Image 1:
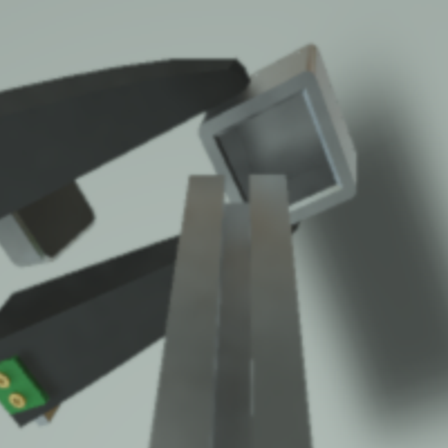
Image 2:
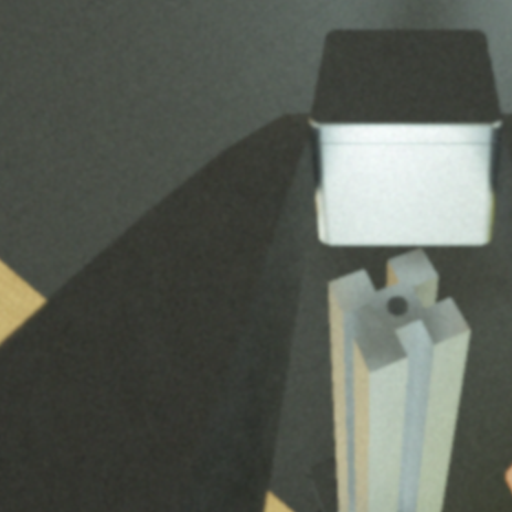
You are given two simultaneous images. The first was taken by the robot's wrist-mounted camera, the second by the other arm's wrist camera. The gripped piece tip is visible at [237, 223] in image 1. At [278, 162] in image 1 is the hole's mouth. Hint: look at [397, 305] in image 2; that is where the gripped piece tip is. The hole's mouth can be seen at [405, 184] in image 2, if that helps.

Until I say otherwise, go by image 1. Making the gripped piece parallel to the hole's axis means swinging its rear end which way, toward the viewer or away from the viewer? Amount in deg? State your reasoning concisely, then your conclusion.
If it were straight, the gripped piece would be seen about 23° from end-on
It's seen about 22° from end-on
Its rear end leans 23 - 22 = 1° toward the viewer, so its tip points away from the viewer
Final answer: away, 1°
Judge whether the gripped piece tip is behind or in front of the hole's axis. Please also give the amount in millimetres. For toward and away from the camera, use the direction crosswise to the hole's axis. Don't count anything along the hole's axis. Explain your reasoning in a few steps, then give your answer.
Image 1: tip at [237, 223], hole at [278, 162]
Image 2: tip at [397, 305], hole at [405, 184]
Let g be the gap along the axis, d the offset away from image 1's camera, and s the offset to the right in image 1
s ≈ -6.0 mm
In image 1 it looks 13.2 mm out along the axis: 0.32 g + 0.95 d + 0.04 s = 13.2
In image 2 it looks 22.5 mm out along the axis: 0.74 g + 0.41 d - 0.53 s = 22.5
Solving: g = 22.5 mm, d = 6.6 mm
Final answer: behind, 6.6 mm
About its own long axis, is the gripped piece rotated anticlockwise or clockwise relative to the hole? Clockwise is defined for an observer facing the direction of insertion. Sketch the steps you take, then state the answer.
Across its tip, its midline runs from [191, 223] to [284, 223]
Matched to the hole, that would run from [197, 243] to [280, 202]
So it's rolled about 26° clockwise
Final answer: clockwise
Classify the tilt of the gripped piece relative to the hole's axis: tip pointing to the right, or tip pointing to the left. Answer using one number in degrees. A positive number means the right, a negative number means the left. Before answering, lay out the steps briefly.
Tip at [237, 223]
50 mm back along its center line: [235, 342]
If it were straight, that would be at [208, 343]
The difference has a component of 26.5 px to the right
At about 5.91 px/mm, that's 26.5 / 5.91 = 4.5 mm
Its rear end leans asin(4.5 / 50) = 5° that way, so its tip points to the left
Final answer: -5
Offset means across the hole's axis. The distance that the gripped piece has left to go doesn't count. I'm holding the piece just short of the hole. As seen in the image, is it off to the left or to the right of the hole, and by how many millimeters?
To the left, 6.0 mm
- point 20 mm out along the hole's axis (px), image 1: [272, 195]
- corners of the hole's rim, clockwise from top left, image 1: [217, 137], [302, 94], [337, 186], [256, 222]
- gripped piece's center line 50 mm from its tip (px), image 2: [391, 433]
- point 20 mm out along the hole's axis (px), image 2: [405, 260]
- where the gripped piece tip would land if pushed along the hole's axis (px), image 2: [396, 219]
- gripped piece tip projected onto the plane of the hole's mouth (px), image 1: [247, 184]
